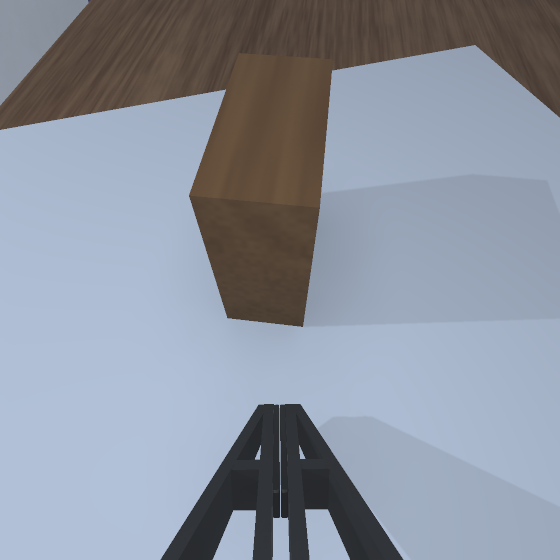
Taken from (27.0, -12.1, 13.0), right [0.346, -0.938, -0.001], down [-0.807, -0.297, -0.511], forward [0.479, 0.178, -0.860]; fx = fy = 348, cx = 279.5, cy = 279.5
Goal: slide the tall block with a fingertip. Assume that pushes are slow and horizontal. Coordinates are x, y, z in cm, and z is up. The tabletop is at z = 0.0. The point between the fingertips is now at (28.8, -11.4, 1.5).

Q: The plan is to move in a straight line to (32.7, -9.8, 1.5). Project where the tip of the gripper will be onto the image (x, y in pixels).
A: (276, 296)

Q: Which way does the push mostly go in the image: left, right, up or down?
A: up

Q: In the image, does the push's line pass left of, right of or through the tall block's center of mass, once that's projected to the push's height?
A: Through it

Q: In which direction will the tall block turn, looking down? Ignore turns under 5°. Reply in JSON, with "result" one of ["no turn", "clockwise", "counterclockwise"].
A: {"result": "no turn"}

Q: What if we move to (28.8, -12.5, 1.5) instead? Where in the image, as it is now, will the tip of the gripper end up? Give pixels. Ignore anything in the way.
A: (313, 428)

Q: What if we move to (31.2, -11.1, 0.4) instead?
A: (294, 353)

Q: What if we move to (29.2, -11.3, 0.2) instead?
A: (282, 407)
